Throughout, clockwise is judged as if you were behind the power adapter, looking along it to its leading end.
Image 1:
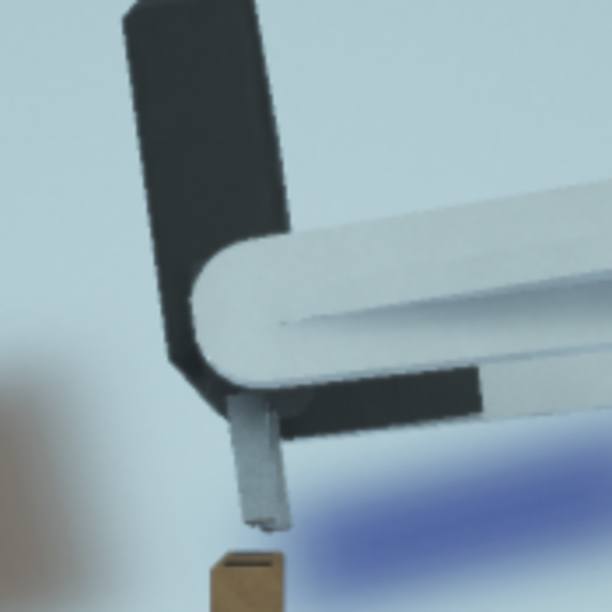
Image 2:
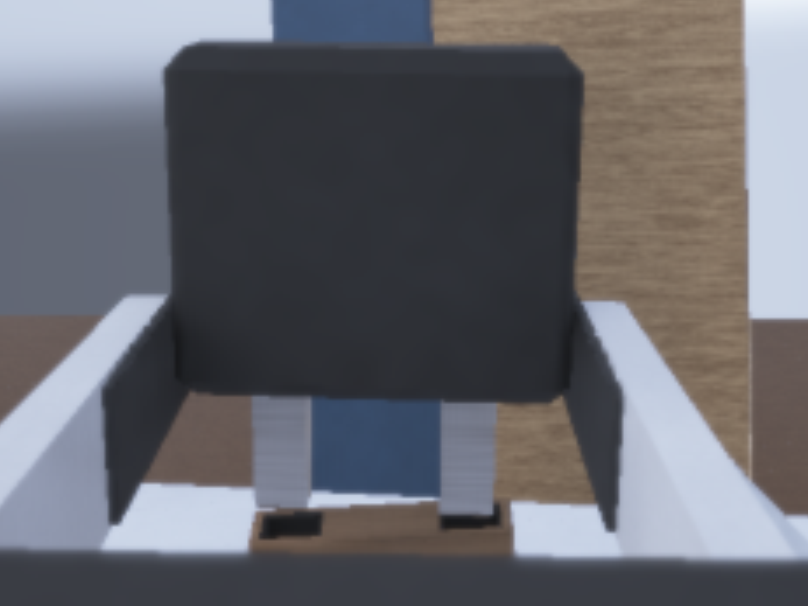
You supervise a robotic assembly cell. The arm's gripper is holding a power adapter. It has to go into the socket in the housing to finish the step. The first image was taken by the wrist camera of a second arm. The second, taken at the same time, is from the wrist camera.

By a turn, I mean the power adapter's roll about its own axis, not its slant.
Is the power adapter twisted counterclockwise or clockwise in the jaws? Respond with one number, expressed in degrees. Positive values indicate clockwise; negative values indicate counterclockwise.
2.8
